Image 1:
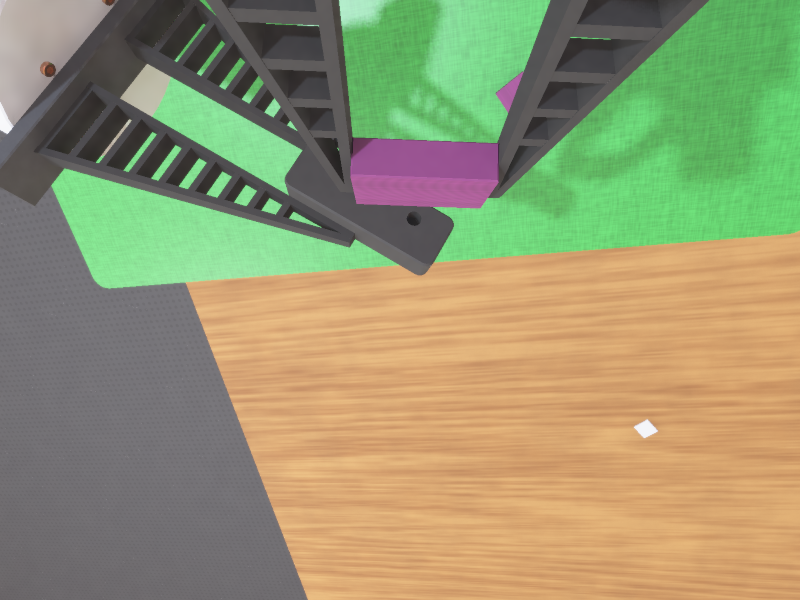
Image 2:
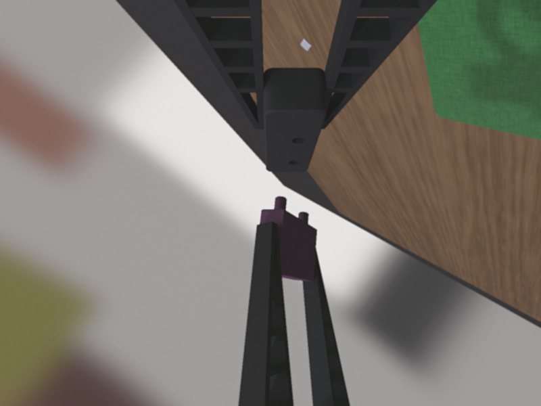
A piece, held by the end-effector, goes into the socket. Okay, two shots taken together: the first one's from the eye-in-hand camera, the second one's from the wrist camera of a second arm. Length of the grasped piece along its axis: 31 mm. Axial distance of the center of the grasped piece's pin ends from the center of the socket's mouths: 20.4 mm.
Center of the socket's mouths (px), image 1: (384, 201)
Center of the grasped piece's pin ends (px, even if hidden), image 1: (417, 196)
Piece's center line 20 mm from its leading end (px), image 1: (422, 174)
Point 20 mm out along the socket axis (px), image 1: (389, 178)
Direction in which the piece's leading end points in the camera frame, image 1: [-0.02, 0.09, 1.00]
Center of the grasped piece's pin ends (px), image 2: (293, 205)
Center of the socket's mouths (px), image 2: (296, 152)
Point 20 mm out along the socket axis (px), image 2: (297, 198)
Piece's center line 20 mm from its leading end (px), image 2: (289, 250)
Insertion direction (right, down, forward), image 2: [0.00, -0.97, 0.23]
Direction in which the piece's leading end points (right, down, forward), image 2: [0.11, -0.96, 0.26]
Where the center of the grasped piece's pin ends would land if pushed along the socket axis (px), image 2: (292, 161)
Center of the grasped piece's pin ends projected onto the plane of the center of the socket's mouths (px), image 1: (409, 218)
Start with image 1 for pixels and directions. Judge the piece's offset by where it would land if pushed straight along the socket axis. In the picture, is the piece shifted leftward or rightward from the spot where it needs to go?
It's shifted rightward.
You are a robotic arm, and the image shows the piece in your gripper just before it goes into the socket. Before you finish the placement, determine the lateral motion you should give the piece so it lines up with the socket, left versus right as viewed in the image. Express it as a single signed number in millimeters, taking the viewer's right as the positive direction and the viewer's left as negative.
-10.1 mm
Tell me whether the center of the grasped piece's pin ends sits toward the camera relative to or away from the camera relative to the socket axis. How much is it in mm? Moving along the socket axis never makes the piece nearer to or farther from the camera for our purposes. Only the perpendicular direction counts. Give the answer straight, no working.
3.4 mm toward
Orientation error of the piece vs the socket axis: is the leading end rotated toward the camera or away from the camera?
Away
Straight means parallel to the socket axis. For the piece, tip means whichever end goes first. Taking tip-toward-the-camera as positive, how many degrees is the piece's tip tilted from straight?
-5.5 degrees
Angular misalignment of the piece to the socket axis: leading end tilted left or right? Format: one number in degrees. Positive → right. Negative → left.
3.3
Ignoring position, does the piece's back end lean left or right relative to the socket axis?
Left
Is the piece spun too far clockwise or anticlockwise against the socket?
anticlockwise
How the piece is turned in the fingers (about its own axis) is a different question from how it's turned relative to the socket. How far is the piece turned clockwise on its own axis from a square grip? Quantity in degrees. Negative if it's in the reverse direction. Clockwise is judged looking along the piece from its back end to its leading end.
0.1
